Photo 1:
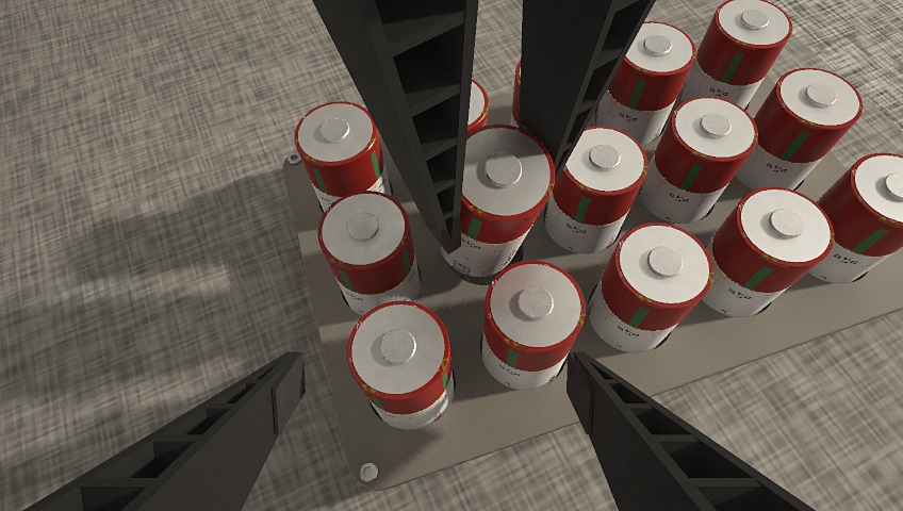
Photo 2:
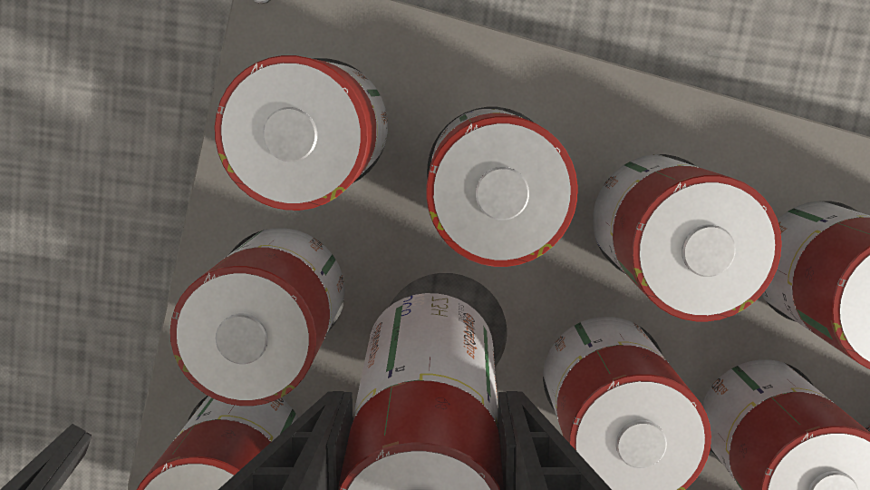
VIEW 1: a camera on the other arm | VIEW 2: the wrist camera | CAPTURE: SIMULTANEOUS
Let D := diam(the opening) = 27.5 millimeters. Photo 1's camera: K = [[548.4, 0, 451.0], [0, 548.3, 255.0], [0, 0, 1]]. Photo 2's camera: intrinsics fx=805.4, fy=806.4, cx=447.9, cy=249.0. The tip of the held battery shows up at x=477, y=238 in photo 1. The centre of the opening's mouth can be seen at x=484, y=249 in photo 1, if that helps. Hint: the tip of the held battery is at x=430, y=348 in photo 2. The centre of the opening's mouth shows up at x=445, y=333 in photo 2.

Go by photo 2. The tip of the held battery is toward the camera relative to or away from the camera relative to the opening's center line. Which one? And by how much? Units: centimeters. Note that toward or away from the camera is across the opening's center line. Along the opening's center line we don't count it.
0.02 cm away
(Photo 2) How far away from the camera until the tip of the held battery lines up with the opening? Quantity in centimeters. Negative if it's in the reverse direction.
-0.02
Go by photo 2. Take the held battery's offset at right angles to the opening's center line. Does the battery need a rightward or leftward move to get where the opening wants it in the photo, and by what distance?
Rightward, 2.9 mm
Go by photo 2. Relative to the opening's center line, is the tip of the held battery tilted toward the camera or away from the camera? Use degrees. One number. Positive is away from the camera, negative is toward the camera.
-12
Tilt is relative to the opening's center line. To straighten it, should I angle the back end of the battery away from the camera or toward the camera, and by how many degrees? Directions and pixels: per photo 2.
Toward the camera, 12 degrees
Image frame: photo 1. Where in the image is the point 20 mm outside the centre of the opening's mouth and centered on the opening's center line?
x=485, y=218
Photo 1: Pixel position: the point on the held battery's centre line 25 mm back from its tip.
x=488, y=209
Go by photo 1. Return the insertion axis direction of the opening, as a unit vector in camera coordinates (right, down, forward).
[0.03, 0.47, 0.88]
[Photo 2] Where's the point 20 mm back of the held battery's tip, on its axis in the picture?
x=427, y=402
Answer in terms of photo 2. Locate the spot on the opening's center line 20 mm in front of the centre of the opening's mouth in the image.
x=444, y=363
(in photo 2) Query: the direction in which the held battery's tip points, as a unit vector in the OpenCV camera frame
[0.01, -0.39, 0.92]
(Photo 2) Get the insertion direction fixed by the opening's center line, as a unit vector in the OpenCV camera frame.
[0.00, -0.20, 0.98]
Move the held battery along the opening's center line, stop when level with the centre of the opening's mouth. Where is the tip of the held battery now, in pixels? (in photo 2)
x=431, y=333
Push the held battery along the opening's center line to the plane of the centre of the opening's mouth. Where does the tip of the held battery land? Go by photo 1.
x=477, y=253
